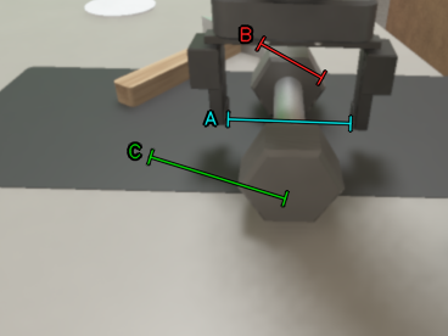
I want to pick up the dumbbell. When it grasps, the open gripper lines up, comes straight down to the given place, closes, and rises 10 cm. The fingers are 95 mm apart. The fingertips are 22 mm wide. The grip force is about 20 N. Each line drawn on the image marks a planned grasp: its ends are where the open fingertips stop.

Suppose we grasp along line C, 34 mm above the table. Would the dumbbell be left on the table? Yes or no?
Yes
